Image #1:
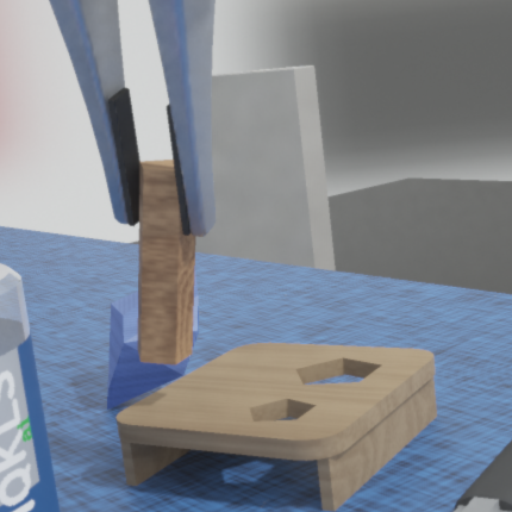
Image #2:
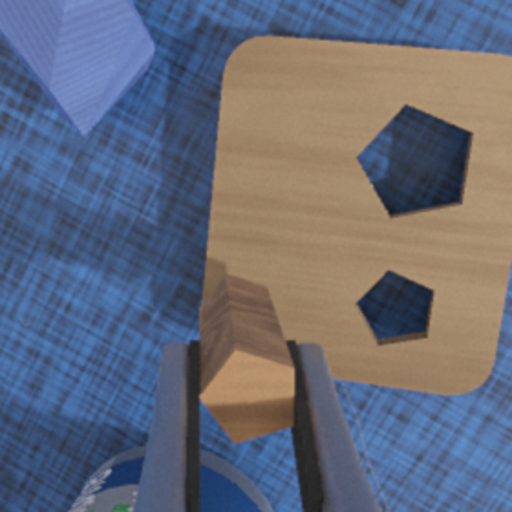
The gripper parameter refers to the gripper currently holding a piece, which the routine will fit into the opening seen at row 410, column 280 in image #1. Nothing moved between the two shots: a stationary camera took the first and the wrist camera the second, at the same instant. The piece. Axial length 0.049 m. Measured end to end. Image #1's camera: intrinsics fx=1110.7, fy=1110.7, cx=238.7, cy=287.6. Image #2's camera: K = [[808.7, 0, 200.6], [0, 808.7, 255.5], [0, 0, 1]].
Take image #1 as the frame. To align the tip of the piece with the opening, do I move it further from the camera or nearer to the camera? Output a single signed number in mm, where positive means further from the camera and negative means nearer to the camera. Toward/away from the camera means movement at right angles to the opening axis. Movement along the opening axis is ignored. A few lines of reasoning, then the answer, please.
Image #1: tip at (162, 354), opening at (280, 410)
Image #2: tip at (236, 307), opening at (396, 309)
Let g be the gap along the axis, d the offset away from image #1's camera, and s the offset to the right in image #1
s ≈ -27.0 mm
In image #1 it looks 17.2 mm out along the axis: 0.95 g + 0.32 d + 0.02 s = 17.2
In image #2 it looks -6.1 mm out along the axis: 0.25 g - 0.93 d - 0.26 s = -6.1
Solving: g = 12.8 mm, d = 17.5 mm
=> -17.5
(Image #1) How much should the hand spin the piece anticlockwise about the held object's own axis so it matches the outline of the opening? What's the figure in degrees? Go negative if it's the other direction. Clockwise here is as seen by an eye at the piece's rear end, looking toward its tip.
-5
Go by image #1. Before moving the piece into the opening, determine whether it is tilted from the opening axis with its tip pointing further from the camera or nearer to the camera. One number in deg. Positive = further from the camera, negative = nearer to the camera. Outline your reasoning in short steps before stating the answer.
If it were straight, the piece would be seen about 75° from end-on
It's seen about 69° from end-on
Its rear end leans 75 - 69 = 6° nearer to the camera, so its tip points further from the camera
=> +6
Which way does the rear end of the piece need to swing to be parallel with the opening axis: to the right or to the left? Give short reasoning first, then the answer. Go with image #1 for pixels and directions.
Tip at (162, 354)
30 mm back along its center line: (165, 240)
If it were straight, that would be at (146, 238)
The difference has a component of 18.7 px to the right
At about 4.08 px/mm, that's 18.7 / 4.08 = 4.6 mm
Its rear end leans asin(4.6 / 30) = 9° that way, so its tip points to the left
=> left
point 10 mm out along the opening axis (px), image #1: (275, 370)
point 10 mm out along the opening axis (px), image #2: (398, 322)
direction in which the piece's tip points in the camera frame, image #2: [0.00, -0.20, 0.98]
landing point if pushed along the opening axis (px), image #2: (244, 292)
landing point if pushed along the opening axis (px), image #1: (169, 402)
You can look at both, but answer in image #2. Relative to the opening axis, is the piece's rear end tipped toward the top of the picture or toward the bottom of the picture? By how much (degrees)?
1° down
